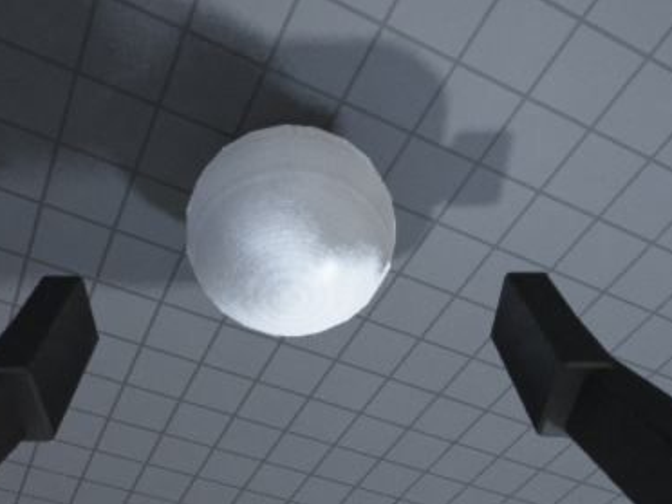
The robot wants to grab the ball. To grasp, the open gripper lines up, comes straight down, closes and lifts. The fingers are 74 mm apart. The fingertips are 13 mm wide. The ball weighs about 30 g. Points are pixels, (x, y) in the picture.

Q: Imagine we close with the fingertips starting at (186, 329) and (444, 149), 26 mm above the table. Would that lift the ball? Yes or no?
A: Yes
